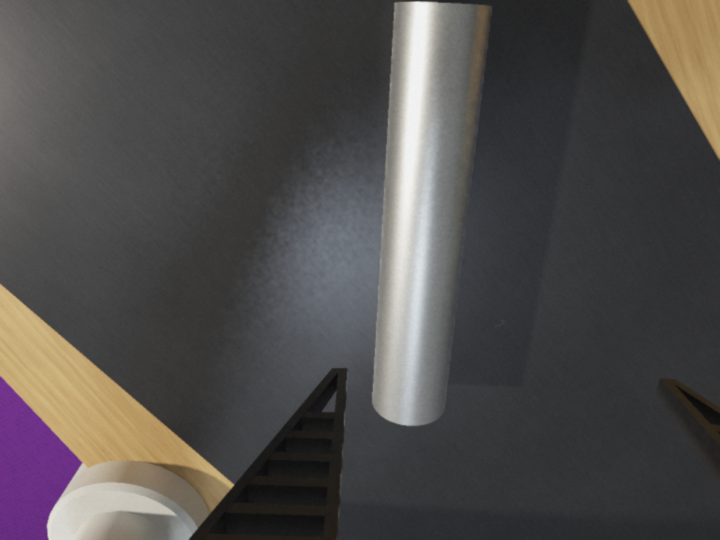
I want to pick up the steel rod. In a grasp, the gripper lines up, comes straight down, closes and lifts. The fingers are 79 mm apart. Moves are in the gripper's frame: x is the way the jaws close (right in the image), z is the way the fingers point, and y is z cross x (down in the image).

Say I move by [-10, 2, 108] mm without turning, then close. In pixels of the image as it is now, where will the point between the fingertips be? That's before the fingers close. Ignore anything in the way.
[425, 239]

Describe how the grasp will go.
It slips out of the fingers as they lift.
